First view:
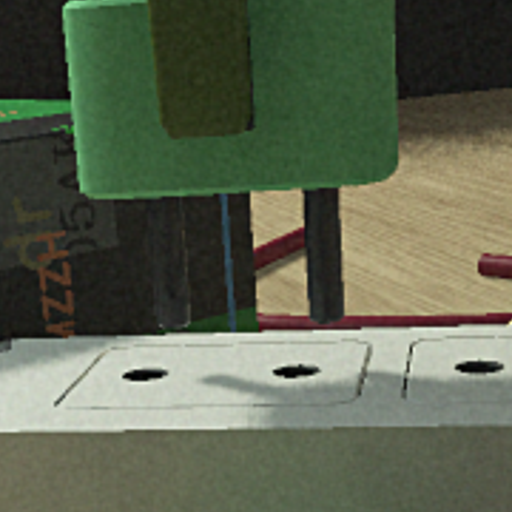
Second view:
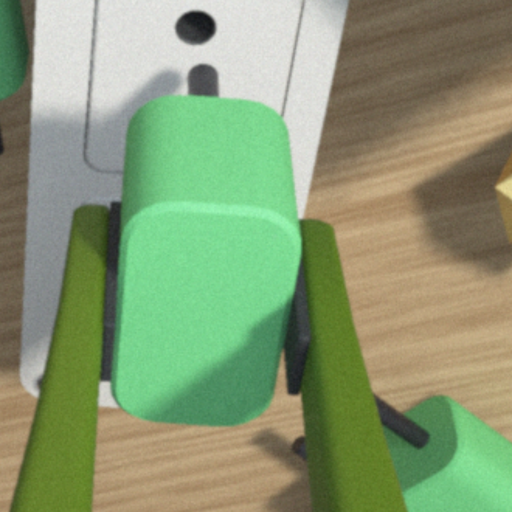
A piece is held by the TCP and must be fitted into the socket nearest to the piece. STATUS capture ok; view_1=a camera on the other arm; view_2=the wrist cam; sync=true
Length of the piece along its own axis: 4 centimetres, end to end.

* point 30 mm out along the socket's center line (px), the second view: (190, 216)
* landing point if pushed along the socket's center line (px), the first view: (252, 368)
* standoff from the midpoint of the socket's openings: 5.8 mm
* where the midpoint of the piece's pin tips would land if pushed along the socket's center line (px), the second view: (196, 105)
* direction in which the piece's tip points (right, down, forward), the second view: [0.07, -0.61, 0.79]
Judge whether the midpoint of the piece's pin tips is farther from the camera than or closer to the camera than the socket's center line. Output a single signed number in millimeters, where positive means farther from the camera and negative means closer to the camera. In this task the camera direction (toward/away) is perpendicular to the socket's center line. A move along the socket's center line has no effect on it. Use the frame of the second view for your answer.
4.0
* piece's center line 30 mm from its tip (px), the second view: (199, 270)
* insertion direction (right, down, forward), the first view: [0.08, 0.96, 0.28]
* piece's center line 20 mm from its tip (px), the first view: (239, 160)
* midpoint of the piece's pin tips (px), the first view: (249, 323)
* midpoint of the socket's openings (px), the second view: (188, 82)
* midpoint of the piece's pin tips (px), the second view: (196, 128)
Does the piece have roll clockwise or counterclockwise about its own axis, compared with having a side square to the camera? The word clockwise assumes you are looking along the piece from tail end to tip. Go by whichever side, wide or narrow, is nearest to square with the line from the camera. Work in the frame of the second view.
clockwise
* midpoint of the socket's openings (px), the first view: (220, 372)
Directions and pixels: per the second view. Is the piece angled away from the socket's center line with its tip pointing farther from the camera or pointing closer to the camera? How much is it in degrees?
0°
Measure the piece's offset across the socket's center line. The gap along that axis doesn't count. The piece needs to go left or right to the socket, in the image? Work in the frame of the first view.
Left
